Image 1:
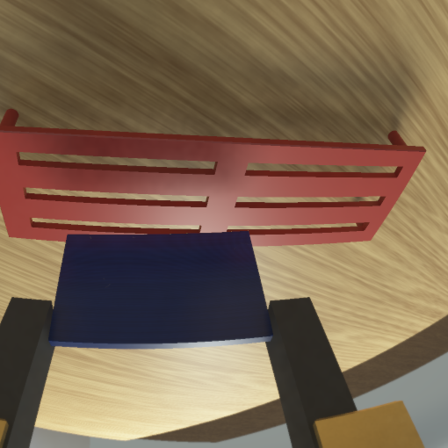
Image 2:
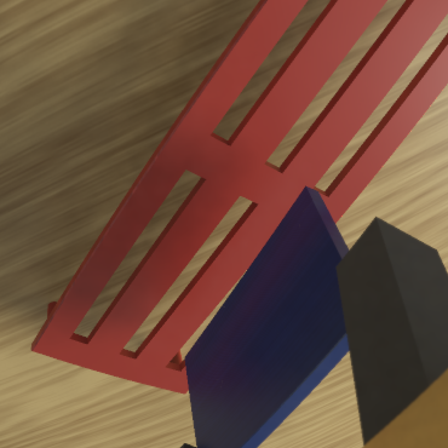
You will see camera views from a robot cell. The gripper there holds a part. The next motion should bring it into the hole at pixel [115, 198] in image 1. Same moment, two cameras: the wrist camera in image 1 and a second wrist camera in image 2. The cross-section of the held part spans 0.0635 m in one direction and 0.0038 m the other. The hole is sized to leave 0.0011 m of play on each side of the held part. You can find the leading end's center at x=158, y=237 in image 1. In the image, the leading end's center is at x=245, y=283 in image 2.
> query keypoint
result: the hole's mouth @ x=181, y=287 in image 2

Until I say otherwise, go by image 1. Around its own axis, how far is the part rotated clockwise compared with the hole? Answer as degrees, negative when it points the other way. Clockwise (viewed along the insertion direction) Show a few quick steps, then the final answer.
Across its leading end, its midline runs from x=68, y=237 to x=247, y=233
Matched to the hole, that would run from x=67, y=231 to x=246, y=239
So it's rolled about 5° counterclockwise
Final answer: -5

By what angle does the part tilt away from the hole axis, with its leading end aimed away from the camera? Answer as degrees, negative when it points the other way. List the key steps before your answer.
If it were straight, the part would be seen about 53° from end-on
It's seen about 48° from end-on
Its back end leans 53 - 48 = 5° toward the camera, so its leading end points away from the camera
Final answer: 5

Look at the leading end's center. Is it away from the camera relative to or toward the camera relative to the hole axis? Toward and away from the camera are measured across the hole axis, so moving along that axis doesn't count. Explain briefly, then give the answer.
Image 1: leading end at x=158, y=237, hole at x=115, y=198
Image 2: leading end at x=245, y=283, hole at x=181, y=287
Let g be the gap along the axis, d the offset away from image 1's camera, and s the offset to the right in image 1
s ≈ 15.0 mm
In image 1 it looks 12.6 mm out along the axis: 0.73 g + 0.68 d - 0.05 s = 12.6
In image 2 it looks 16.1 mm across the axis (right is positive): 0.79 d + 0.62 s = 16.1
Solving: g = 10.3 mm, d = 8.6 mm
Final answer: away
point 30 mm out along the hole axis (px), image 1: x=111, y=271
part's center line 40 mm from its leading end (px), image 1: x=161, y=339
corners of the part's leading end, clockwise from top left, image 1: x=67, y=233, x=248, y=230, x=246, y=237, x=68, y=240
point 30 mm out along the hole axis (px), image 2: x=201, y=371
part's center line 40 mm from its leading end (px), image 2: x=278, y=407
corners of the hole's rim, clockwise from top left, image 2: x=240, y=195, x=258, y=204, x=135, y=359, x=118, y=354
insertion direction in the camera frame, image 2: [-0.29, -0.44, 0.85]
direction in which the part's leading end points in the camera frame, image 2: [-0.22, -0.42, 0.88]
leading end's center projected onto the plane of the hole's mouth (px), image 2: x=236, y=258
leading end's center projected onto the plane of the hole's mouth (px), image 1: x=157, y=215
